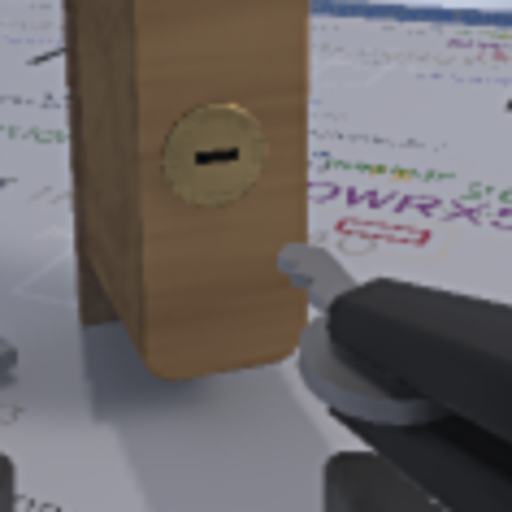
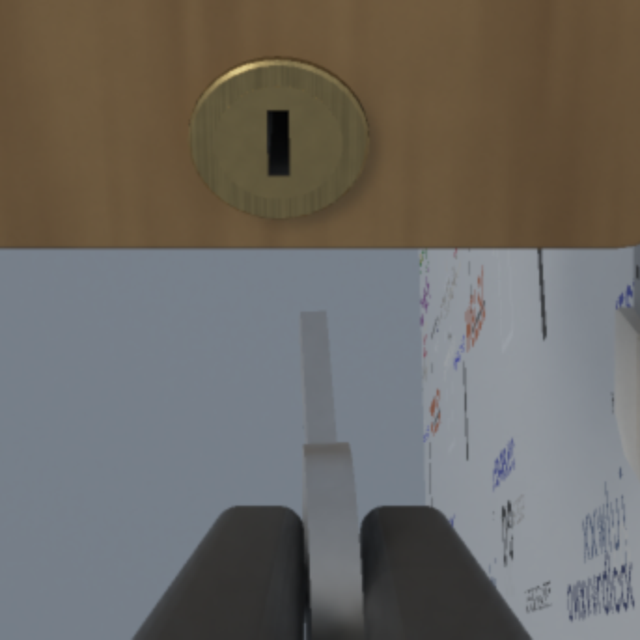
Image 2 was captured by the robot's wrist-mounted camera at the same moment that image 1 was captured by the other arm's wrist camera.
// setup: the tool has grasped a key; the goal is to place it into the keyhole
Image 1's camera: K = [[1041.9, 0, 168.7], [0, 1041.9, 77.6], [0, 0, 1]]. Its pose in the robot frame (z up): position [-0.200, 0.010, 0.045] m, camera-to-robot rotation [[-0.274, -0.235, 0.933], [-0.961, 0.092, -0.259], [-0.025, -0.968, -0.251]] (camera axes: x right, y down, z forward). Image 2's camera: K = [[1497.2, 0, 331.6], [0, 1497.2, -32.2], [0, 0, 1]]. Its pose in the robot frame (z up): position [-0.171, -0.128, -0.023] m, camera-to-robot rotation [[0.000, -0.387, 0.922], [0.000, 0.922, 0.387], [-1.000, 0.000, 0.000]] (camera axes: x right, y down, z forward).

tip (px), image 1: x=293, y=249
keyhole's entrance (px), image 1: x=216, y=156
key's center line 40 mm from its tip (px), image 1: x=419, y=397
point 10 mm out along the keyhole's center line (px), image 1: x=234, y=174
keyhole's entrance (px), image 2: x=278, y=143
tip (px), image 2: x=312, y=328
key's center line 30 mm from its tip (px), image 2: x=329, y=595
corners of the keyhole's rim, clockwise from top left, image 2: x=266, y=109, x=289, y=109, x=290, y=176, x=267, y=176
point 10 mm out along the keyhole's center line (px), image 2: x=275, y=191
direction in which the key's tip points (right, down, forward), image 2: [-0.05, -0.40, 0.92]
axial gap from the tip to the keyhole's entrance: 34.5 mm
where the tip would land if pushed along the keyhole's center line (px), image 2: x=316, y=135
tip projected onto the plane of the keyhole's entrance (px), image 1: x=221, y=177

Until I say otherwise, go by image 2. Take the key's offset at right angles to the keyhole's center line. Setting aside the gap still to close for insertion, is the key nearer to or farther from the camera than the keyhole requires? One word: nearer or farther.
nearer

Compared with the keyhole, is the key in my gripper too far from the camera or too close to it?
It's too close to the camera.

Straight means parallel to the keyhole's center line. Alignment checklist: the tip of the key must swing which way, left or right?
right

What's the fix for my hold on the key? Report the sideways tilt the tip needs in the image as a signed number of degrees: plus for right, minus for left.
3°

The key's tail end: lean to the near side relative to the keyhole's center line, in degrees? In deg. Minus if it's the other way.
-1

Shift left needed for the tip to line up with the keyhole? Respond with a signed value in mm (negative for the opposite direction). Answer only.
4.1

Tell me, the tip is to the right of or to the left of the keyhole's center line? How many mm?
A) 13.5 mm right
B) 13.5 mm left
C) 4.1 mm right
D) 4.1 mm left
C
